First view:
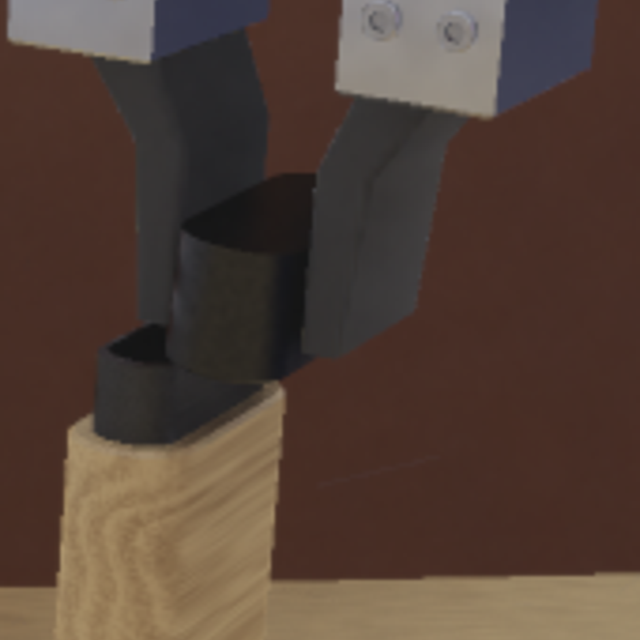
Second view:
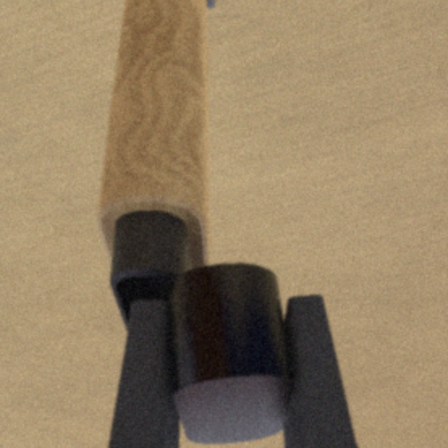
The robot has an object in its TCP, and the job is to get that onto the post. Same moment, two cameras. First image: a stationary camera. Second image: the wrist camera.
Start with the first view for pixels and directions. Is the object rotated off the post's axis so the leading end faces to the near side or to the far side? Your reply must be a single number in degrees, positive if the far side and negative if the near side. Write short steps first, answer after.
If it were straight, the object would be seen about 74° from end-on
It's seen about 71° from end-on
Its rear end leans 74 - 71 = 3° to the near side, so its leading end points to the far side
=> +3
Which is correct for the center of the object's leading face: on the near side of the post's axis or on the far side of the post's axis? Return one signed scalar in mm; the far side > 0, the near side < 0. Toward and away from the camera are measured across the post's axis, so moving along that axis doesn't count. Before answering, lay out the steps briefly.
The first view: leading end at [269, 337], post at [185, 331]
The second view: leading end at [224, 319], post at [156, 318]
Let g be the gap along the axis, d the offset away from the first view's camera, and s the offset to the right in the first view
s ≈ 9.3 mm
In the first view it looks 0.0 mm out along the axis: 0.96 g + 0.28 d = 0.0
In the second view it looks -0.3 mm out along the axis: 0.92 g - 0.35 d - 0.2 s = -0.3
Solving: g = 0.7 mm, d = -2.5 mm
=> -2.5
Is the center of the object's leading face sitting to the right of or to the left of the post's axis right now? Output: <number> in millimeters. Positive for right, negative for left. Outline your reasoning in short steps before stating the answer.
Leading end at [269, 337], post at [185, 331]
Gap along the axis ≈ 0.8 mm
Pushed straight on, it lands at [269, 344]
Its miss has a component of 84.6 px right
Scale that way ≈ 9.08 px/mm
Offset = 84.6 / 9.08 = 9.3 mm
=> +9.3
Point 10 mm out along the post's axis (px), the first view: [192, 244]
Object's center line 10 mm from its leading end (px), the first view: [282, 251]
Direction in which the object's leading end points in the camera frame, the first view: [-0.11, 0.95, 0.31]
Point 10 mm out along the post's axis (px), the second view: [154, 383]
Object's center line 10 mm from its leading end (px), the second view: [231, 385]
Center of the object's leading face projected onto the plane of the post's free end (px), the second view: [223, 314]
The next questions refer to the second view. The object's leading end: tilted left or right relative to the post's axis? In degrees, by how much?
4° left
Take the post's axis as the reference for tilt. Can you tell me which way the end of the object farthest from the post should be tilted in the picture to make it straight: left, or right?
Left
